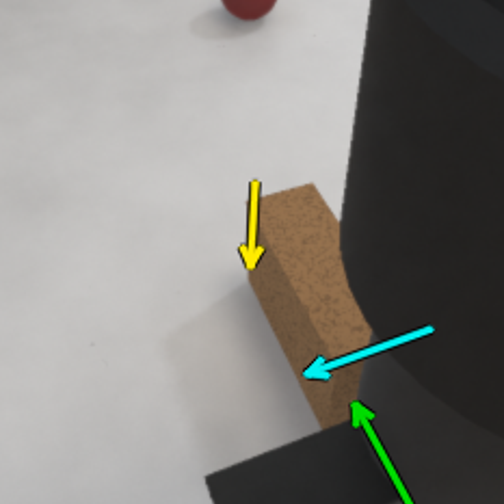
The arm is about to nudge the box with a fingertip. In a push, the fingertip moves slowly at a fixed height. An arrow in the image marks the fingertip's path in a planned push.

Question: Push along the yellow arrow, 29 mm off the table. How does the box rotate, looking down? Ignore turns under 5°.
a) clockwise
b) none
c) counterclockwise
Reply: c
